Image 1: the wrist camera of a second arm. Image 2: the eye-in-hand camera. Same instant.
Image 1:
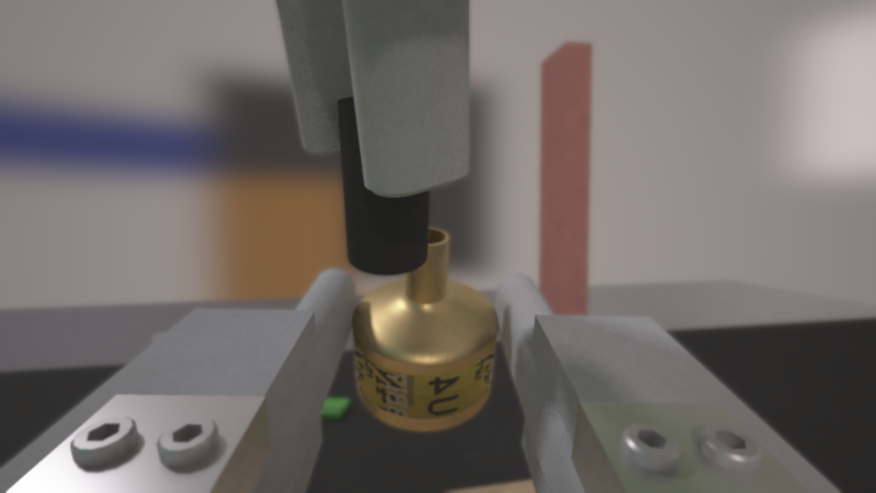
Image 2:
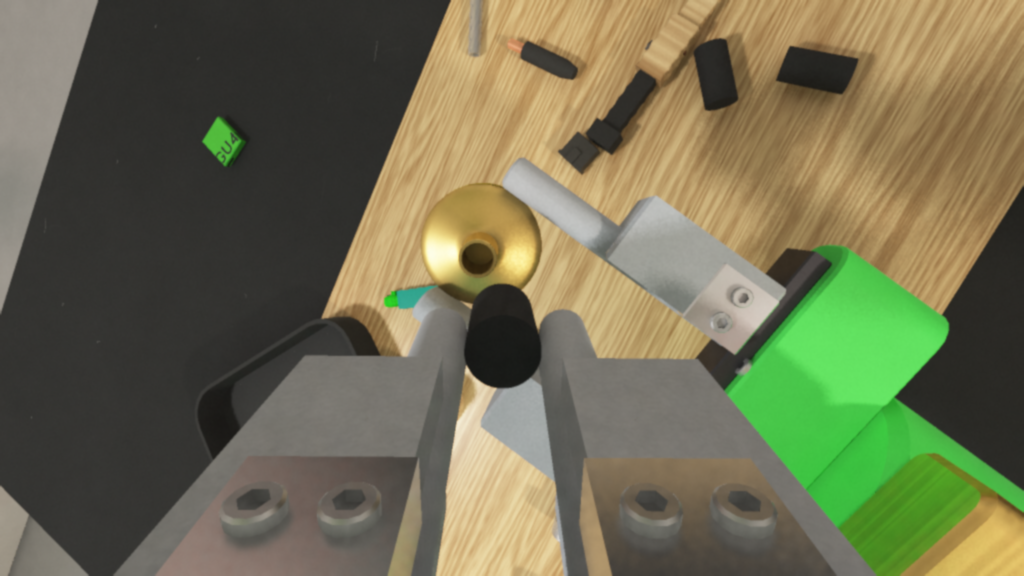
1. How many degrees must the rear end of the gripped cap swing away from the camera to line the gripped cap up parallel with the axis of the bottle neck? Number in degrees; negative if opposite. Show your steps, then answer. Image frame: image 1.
Leading end at (387, 256)
10 mm back along its center line: (387, 209)
If it were straight, that would be at (386, 208)
The difference has a component of 0.2 px closer to the camera
At about 1.99 px/mm, that's 0.2 / 1.99 = 0.1 mm
Its rear end leans asin(0.1 / 10) = 1° that way, so its leading end points farther from the camera
Answer: 1
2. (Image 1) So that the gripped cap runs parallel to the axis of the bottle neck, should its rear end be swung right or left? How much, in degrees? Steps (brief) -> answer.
Leading end at (387, 256)
10 mm back along its center line: (387, 209)
If it were straight, that would be at (386, 208)
The difference has a component of 0.4 px right
At about 5.37 px/mm, that's 0.4 / 5.37 = 0.1 mm
Its rear end leans asin(0.1 / 10) = 1° that way, so its leading end points left
Answer: left, 1°
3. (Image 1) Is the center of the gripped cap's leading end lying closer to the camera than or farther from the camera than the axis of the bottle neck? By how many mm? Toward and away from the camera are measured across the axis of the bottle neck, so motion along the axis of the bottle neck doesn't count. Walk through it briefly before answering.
Leading end at (387, 256), bottle neck at (427, 235)
Gap along the axis ≈ 1.5 mm
Pushed straight on, it lands at (388, 262)
Its miss has a component of 26.7 px closer to the camera
Scale that way ≈ 2.12 px/mm
Offset = 26.7 / 2.12 = 12.6 mm
Answer: closer, 12.6 mm
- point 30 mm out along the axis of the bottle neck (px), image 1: (430, 97)
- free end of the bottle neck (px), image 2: (477, 258)
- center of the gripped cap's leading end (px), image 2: (501, 312)
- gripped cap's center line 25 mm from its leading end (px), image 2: (502, 345)
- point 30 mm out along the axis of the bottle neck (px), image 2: (469, 285)
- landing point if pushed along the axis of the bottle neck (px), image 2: (501, 311)
